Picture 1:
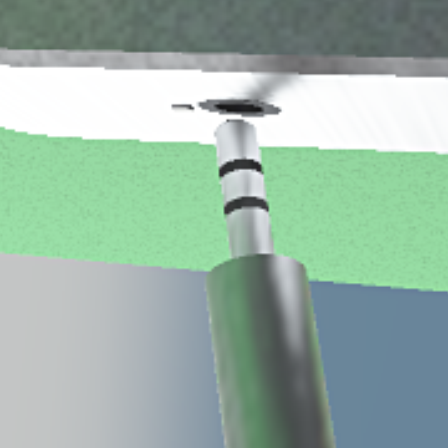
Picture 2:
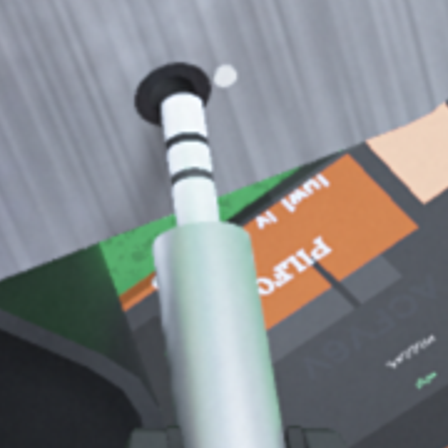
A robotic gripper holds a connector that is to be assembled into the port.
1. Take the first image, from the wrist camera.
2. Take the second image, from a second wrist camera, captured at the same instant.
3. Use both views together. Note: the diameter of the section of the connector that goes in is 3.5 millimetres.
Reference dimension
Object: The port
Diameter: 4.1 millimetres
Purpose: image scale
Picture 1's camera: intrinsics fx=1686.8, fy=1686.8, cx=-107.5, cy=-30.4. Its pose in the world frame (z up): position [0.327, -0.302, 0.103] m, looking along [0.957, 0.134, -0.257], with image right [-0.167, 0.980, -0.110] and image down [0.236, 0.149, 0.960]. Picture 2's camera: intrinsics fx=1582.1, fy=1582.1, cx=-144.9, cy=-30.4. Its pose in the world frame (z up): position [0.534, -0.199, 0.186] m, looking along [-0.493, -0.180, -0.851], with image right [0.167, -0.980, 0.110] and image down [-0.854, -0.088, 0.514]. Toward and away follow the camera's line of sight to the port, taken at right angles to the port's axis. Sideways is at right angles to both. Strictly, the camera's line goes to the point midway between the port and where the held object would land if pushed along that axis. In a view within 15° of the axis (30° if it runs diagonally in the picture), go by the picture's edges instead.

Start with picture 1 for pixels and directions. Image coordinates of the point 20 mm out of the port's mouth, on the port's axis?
[225, 350]

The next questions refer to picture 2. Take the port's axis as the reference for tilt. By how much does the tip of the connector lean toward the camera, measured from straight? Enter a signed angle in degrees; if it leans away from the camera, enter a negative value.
17.4°

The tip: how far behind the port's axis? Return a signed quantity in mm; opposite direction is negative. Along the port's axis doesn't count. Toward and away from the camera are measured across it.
-0.3

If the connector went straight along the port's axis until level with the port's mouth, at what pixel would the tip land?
[175, 90]

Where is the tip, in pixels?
[180, 100]

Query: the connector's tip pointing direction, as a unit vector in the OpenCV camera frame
[0.00, -0.80, 0.60]

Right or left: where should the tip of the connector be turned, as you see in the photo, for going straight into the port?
left

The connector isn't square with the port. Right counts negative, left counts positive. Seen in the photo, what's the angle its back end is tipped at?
15.0°

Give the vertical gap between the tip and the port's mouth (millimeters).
1.5

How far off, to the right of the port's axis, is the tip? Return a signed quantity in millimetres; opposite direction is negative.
0.4

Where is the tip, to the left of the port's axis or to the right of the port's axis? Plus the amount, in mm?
0.4 mm right

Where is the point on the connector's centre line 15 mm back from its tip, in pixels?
[203, 255]

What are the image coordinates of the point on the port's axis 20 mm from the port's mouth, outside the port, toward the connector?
[244, 243]

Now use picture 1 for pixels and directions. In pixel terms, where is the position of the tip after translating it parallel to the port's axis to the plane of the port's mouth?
[235, 108]

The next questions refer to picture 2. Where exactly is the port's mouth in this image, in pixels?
[172, 94]

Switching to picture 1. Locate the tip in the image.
[234, 125]

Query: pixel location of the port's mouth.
[239, 107]

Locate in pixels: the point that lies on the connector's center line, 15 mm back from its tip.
[257, 289]
